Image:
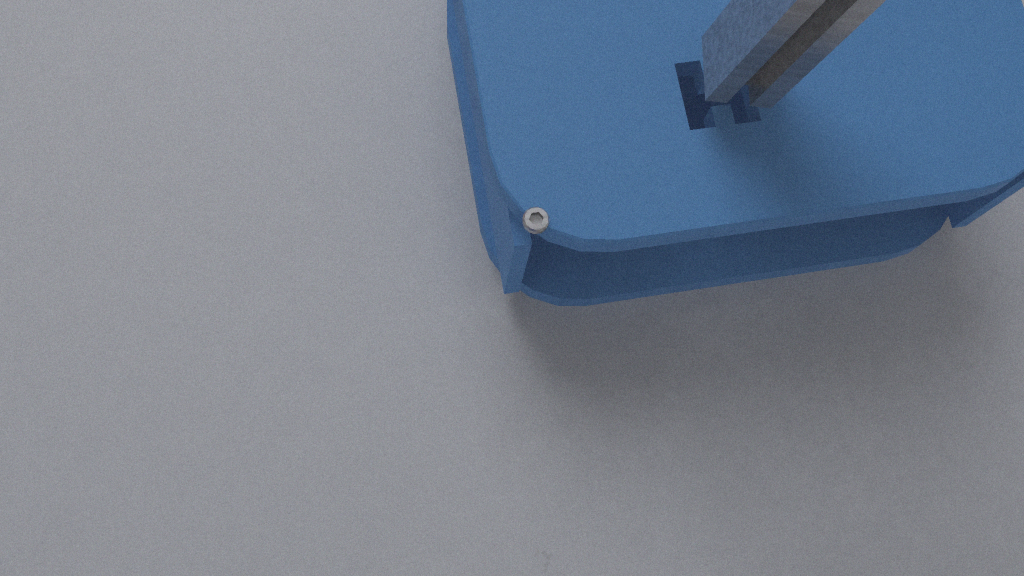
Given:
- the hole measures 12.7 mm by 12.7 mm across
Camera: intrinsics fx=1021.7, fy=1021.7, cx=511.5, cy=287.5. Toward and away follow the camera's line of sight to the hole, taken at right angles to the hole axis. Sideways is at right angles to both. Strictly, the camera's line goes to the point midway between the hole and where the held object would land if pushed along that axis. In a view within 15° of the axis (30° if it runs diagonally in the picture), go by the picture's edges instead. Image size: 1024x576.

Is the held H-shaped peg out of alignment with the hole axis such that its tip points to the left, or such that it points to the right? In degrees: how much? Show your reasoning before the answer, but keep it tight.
Tip at [736, 72]
10 mm back along its center line: [763, 42]
If it were straight, that would be at [753, 42]
The difference has a component of 9.0 px to the right
At about 6.3 px/mm, that's 9.0 / 6.3 = 1.4 mm
Its tail end leans asin(1.4 / 10) = 8° that way, so its tip points to the left
=> Left, 8°
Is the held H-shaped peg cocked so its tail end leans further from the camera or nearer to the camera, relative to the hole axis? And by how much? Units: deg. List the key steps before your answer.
Tip at [736, 72]
10 mm back along its center line: [763, 42]
If it were straight, that would be at [753, 42]
The difference has a component of 5.5 px further from the camera
At about 5.47 px/mm, that's 5.5 / 5.47 = 1.0 mm
Its tail end leans asin(1.0 / 10) = 6° that way, so its tip points nearer to the camera
=> Further, 6°
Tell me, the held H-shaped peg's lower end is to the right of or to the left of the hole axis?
Right
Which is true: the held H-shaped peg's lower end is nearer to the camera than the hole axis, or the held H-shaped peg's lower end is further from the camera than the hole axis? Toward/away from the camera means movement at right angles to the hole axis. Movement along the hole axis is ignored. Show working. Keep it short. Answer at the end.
Tip at [736, 72], hole at [717, 92]
Gap along the axis ≈ 4.6 mm
Pushed straight in, it lands at [728, 85]
Its miss has a component of 11.2 px further from the camera
Scale that way ≈ 5.14 px/mm
Offset = 11.2 / 5.14 = 2.2 mm
=> Further
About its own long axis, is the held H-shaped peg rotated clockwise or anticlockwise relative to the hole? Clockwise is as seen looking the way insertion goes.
Clockwise
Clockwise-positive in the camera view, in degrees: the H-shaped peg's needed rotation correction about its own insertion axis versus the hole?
-10°
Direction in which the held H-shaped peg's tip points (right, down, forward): [-0.24, 0.28, 0.93]
